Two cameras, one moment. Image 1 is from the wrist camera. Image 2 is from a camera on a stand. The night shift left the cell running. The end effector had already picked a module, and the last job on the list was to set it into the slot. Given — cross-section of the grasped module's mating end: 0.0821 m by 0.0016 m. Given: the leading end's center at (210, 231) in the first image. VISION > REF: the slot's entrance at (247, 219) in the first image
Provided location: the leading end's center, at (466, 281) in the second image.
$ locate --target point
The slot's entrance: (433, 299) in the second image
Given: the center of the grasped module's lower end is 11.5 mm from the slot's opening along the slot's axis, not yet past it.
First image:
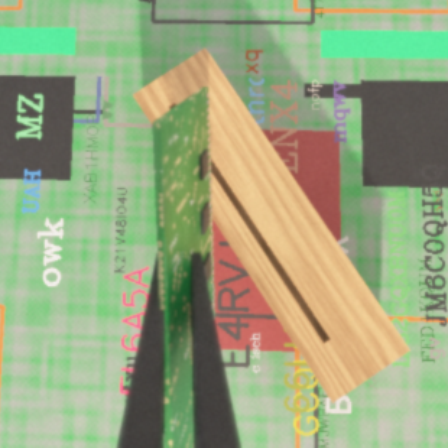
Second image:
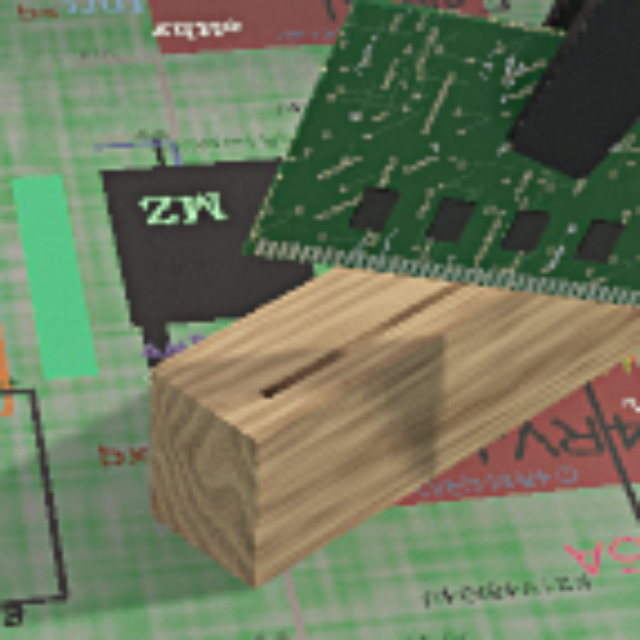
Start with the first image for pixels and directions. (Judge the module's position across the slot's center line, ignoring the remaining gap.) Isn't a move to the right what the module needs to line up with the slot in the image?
Yes

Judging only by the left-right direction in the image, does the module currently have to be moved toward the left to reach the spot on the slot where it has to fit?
No

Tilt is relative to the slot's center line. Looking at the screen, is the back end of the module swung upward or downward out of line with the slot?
downward

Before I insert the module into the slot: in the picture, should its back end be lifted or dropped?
Lifted

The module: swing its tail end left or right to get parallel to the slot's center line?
Right

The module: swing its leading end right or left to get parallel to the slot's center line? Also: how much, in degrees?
Left, 9°

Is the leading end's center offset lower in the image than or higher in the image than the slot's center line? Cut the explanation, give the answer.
Lower

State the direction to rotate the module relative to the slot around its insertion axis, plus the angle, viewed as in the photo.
counterclockwise, 33°

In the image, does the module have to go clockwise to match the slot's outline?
No.
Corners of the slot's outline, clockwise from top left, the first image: (170, 109), (176, 105), (328, 335), (321, 340)
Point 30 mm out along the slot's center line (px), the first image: (254, 224)
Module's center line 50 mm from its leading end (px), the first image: (171, 315)
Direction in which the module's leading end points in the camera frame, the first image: [0.20, -0.14, 0.97]
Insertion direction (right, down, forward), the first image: [0.04, 0.14, 0.99]
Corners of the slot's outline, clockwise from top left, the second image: (263, 390), (578, 210), (588, 216), (273, 396)
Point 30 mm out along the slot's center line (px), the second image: (441, 158)
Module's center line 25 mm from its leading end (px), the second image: (519, 177)
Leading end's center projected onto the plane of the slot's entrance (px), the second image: (463, 334)
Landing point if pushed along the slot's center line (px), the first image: (209, 229)
